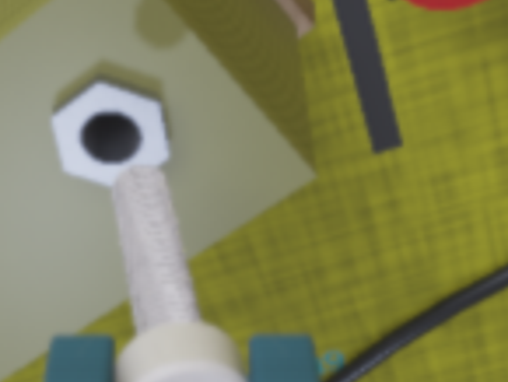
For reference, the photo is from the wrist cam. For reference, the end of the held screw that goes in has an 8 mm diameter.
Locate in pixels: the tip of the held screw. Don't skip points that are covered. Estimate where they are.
(139, 186)

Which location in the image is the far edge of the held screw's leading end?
(138, 209)

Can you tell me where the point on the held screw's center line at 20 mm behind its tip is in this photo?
(158, 274)

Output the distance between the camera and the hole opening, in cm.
20.4 cm

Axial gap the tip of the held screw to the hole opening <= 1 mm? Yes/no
No

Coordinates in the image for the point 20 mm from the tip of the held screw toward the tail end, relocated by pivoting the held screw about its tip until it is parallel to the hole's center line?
(135, 274)

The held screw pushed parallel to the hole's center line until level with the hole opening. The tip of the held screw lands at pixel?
(142, 122)

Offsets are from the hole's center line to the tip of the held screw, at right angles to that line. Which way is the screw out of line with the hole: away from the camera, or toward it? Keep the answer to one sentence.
It is out of line toward the camera.

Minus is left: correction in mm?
-4.5 mm

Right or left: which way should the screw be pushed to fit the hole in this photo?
It should be pushed to the left.

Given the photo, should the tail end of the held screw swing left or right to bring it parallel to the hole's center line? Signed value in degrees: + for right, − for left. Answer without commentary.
-8

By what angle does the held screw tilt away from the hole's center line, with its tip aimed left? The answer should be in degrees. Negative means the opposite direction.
+8

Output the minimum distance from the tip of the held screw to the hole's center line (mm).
5.5

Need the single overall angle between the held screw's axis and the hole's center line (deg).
8
